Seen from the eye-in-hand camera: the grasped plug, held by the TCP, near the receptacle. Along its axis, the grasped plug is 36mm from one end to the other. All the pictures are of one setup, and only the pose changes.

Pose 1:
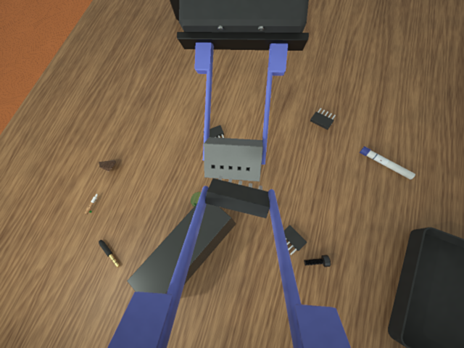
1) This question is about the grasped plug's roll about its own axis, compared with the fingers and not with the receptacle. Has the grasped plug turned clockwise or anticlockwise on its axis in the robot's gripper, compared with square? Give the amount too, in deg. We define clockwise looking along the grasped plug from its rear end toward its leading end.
clockwise, 10.5 degrees
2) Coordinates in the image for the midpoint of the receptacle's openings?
[230, 167]
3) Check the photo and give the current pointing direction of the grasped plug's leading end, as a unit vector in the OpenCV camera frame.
[0.12, -0.39, 0.91]

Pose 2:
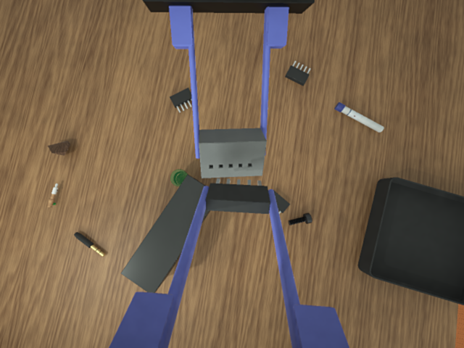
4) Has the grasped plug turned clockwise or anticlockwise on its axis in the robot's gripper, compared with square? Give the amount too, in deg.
0.0 degrees
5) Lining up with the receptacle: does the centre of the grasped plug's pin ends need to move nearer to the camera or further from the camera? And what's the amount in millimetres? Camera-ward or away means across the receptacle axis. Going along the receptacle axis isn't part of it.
nearer, 5.9 mm
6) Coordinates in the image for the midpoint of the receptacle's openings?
[230, 165]
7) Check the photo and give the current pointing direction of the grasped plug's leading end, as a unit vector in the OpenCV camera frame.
[0.07, -0.45, 0.89]

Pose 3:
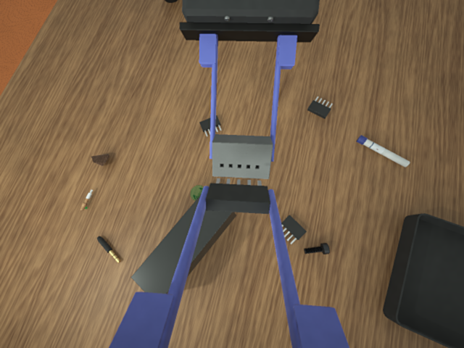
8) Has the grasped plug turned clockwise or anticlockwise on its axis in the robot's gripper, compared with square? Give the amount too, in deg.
0.0 degrees
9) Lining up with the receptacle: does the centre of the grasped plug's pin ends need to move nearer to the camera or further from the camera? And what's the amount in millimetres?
0.0 mm
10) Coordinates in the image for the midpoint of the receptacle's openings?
[239, 166]
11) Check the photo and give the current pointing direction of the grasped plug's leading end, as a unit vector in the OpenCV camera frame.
[0.07, -0.45, 0.89]

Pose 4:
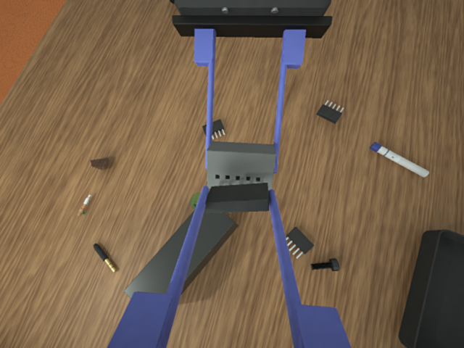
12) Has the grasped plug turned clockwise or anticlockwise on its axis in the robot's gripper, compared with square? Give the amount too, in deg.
anticlockwise, 10.7 degrees
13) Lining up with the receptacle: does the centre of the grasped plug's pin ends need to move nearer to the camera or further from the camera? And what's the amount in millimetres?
nearer, 1.0 mm
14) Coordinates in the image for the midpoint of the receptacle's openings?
[237, 178]
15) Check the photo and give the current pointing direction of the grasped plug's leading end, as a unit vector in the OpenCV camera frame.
[0.16, -0.45, 0.88]

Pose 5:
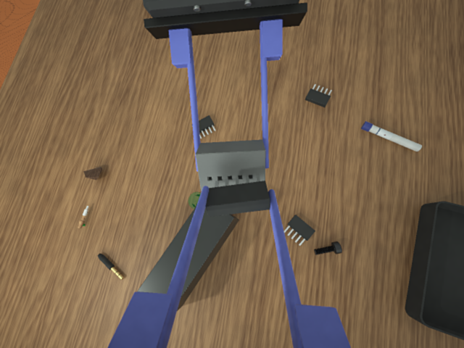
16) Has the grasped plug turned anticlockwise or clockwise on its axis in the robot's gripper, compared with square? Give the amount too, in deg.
anticlockwise, 10.6 degrees
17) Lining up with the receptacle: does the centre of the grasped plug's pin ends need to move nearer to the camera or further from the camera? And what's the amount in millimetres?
nearer, 0.6 mm
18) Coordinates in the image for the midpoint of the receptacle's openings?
[230, 178]
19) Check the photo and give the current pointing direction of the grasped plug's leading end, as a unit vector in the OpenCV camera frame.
[0.02, -0.50, 0.86]

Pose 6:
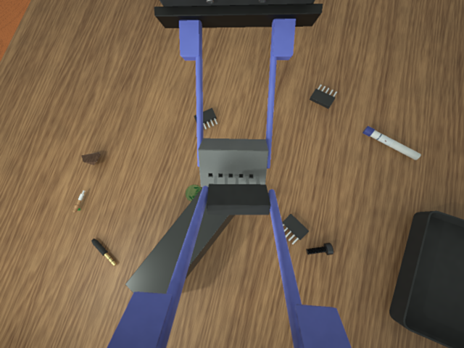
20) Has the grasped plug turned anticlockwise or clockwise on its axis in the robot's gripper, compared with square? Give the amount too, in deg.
clockwise, 0.3 degrees
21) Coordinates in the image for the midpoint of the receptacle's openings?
[230, 175]
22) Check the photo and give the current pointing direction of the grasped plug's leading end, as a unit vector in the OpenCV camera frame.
[0.00, -0.59, 0.81]

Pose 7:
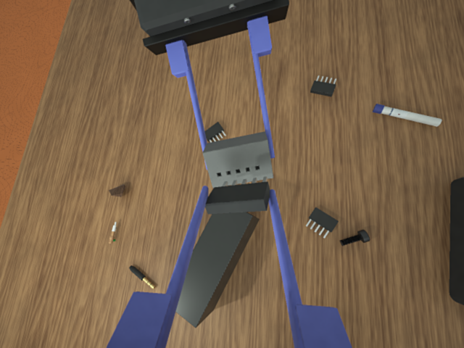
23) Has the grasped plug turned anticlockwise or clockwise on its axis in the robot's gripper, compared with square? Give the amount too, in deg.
anticlockwise, 17.2 degrees
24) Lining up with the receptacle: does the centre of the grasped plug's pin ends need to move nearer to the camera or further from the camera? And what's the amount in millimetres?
nearer, 2.5 mm
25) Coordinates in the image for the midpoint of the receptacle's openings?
[238, 171]
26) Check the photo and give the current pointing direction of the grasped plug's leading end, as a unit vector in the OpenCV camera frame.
[0.27, -0.47, 0.84]

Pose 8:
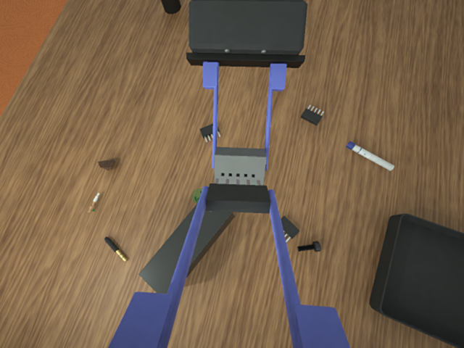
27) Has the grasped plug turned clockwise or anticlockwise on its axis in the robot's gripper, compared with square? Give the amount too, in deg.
0.0 degrees
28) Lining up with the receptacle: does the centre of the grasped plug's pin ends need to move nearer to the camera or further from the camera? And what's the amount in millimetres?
further, 21.2 mm
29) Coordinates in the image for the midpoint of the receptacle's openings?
[238, 175]
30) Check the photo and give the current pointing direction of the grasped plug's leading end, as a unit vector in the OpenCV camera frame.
[0.04, -0.45, 0.89]
